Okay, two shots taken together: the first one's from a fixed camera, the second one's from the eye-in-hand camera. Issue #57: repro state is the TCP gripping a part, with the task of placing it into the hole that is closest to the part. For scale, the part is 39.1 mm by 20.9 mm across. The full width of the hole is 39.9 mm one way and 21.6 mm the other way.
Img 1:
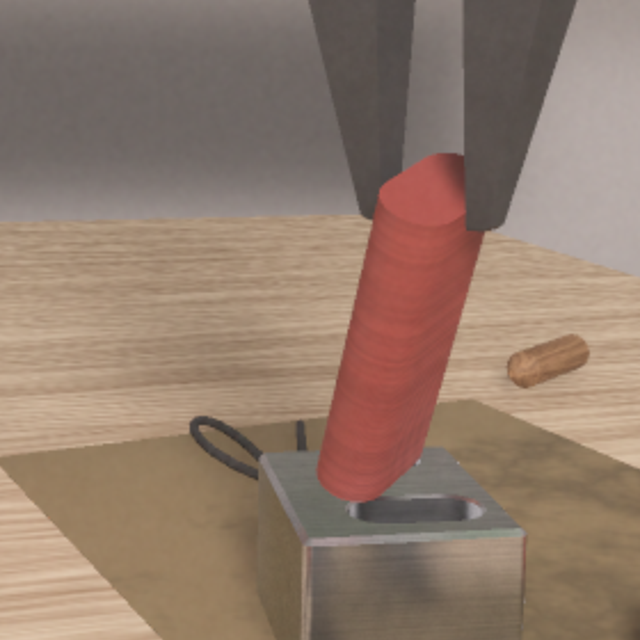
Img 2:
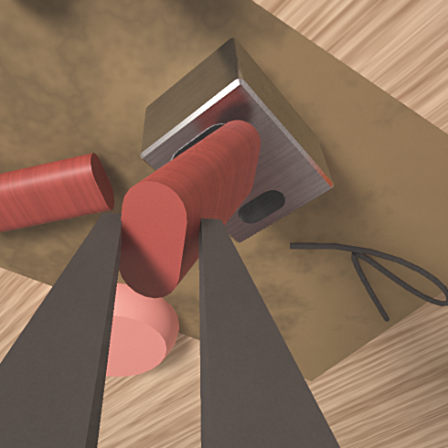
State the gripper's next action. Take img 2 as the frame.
Tilt the part's tail end 18° right and 22° to the far side, pivoting on its tip. Turn it 44° clockwise, as seen from its tail end. Move the part 13 mm left and 4 mm to the far side. Then push it straight in.
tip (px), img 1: (370, 459)
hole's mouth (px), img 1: (415, 508)
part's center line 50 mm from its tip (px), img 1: (404, 326)
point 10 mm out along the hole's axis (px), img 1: (416, 475)
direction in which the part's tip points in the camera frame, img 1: [-0.15, 0.81, 0.56]
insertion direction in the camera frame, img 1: [-0.02, 0.99, 0.14]
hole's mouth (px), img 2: (207, 154)
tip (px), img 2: (235, 161)
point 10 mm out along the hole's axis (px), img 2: (208, 166)
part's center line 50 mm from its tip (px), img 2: (200, 195)
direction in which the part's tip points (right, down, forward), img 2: [0.34, -0.35, 0.87]
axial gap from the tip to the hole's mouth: 14 mm
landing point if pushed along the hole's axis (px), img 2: (233, 144)
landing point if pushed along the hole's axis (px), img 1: (368, 506)
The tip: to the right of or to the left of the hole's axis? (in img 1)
left
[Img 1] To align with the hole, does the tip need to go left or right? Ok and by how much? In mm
right, 14 mm
